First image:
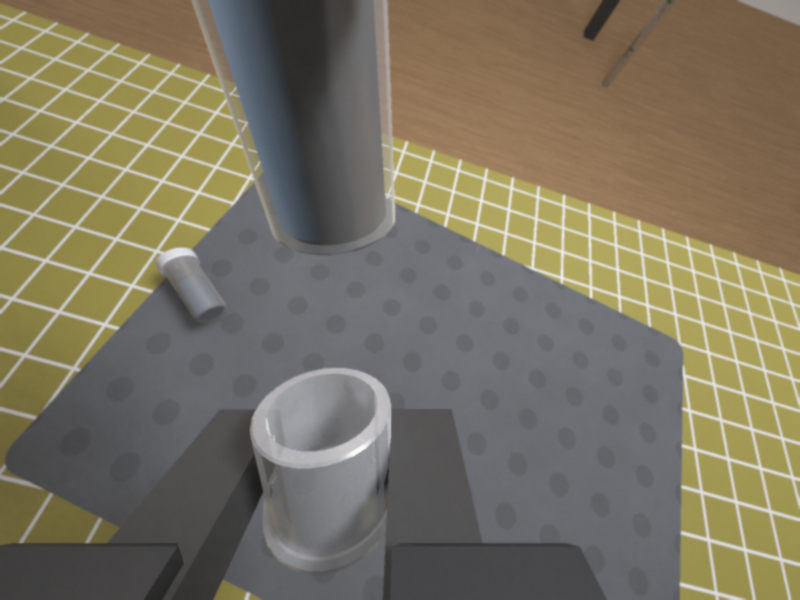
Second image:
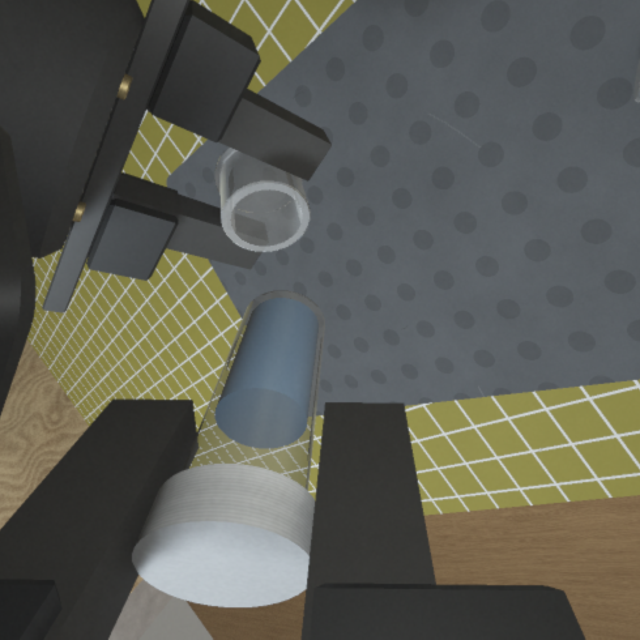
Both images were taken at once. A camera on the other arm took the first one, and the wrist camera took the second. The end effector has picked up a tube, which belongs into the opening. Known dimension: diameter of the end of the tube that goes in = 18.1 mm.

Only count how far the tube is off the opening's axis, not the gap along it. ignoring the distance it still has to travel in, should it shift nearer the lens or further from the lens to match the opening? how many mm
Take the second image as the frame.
nearer the lens, 5.0 mm

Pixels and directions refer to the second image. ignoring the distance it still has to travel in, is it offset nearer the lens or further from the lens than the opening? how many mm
further from the lens, 5.0 mm

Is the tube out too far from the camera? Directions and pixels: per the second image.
Yes

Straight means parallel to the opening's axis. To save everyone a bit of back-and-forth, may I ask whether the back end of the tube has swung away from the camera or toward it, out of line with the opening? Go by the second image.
Toward

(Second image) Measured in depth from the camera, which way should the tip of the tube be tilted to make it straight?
Toward the camera

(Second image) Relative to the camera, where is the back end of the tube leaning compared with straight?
Toward the camera

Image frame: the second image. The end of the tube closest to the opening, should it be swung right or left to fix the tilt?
It should be swung left.

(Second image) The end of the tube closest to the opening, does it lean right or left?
It leans right.
